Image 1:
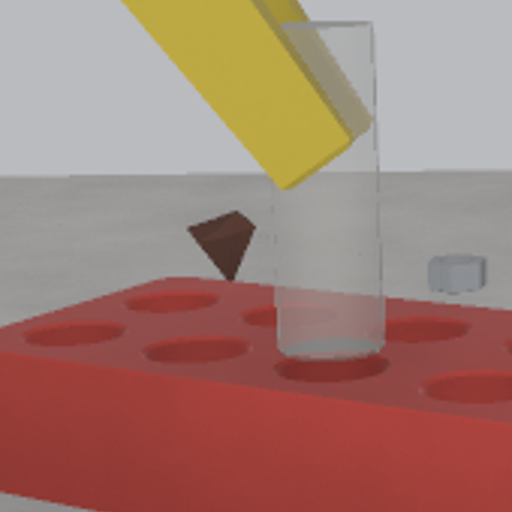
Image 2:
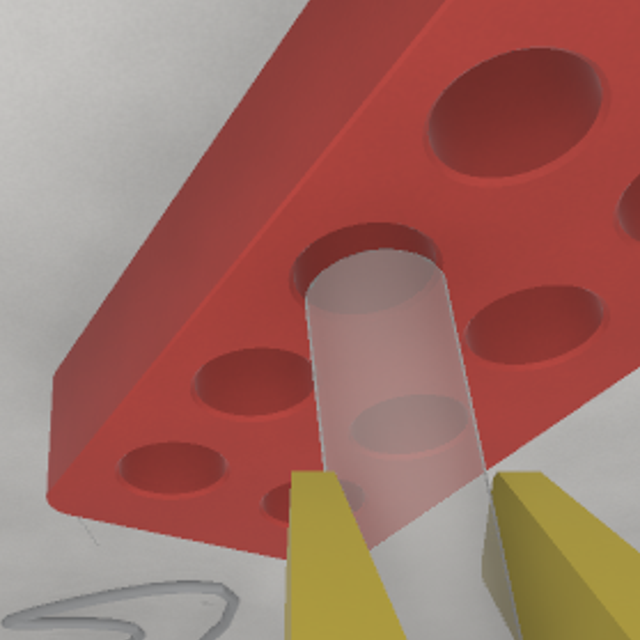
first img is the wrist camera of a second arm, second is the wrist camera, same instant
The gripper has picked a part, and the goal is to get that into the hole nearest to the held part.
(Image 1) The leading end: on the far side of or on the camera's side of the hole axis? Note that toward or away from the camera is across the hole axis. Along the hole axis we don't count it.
far side

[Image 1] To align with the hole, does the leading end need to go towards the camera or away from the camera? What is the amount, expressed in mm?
towards, 0.9 mm

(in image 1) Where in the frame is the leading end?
(331, 349)

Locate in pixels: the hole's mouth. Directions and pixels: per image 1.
(331, 366)

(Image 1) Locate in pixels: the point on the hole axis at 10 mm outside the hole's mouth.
(329, 314)

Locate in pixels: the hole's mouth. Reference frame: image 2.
(365, 275)

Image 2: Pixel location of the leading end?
(374, 291)

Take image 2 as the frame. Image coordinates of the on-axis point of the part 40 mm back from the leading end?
(415, 546)

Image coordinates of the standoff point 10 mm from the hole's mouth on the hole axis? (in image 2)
(373, 330)

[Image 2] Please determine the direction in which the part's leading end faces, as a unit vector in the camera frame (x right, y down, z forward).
[0.00, -0.83, 0.56]

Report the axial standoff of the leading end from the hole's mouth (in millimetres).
3.0 mm

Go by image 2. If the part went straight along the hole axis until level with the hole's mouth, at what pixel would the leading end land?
(371, 275)

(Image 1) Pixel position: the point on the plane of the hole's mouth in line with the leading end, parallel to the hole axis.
(332, 365)
